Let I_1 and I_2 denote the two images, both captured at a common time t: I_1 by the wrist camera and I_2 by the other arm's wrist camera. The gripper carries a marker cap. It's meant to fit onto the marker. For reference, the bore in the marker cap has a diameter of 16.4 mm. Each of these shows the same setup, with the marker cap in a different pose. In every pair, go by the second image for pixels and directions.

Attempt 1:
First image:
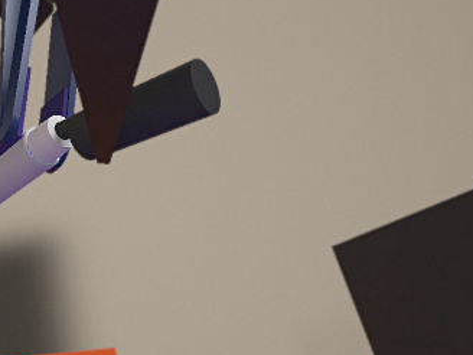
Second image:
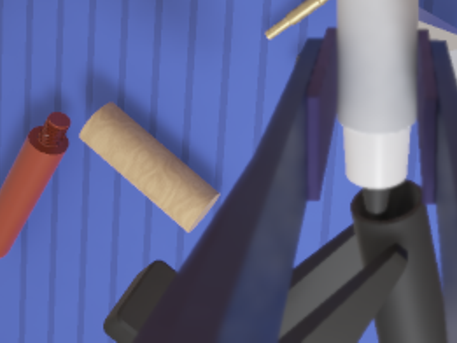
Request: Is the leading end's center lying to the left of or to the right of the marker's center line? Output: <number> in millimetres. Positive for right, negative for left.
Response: 2.6
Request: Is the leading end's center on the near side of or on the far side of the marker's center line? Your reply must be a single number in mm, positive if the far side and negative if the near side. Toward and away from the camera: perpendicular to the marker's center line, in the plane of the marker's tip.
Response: 8.0
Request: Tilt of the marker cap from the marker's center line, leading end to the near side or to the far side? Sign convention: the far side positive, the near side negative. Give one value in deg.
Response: -4
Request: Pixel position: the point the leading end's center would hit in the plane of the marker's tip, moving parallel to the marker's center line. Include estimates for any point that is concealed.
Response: (387, 190)

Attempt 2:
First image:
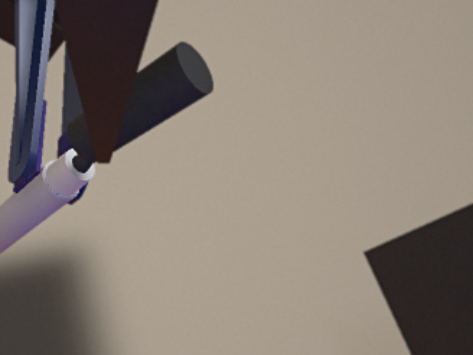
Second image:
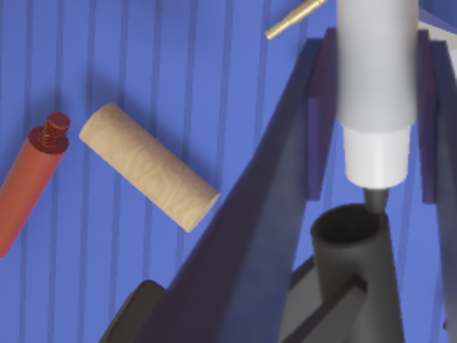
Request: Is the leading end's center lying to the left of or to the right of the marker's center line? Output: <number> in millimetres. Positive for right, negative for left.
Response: -6.2
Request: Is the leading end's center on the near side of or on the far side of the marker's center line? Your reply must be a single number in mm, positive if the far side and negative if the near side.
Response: -0.9
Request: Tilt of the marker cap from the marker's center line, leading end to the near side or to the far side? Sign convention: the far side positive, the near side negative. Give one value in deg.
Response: 1
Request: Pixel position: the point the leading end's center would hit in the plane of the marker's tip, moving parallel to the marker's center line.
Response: (349, 209)
